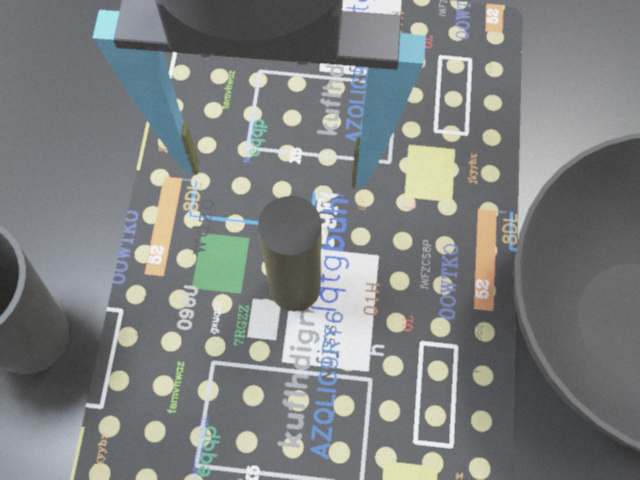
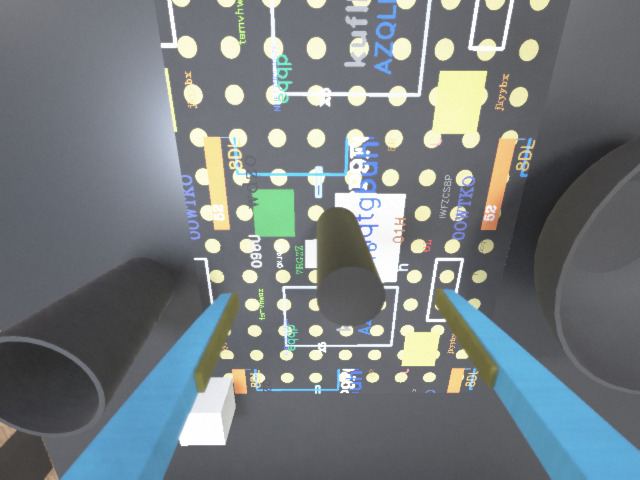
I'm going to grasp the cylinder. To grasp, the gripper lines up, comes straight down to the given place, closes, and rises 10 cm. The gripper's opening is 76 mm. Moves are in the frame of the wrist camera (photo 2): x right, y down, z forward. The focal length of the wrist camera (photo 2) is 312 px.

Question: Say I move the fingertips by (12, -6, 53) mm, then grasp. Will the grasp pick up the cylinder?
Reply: Yes
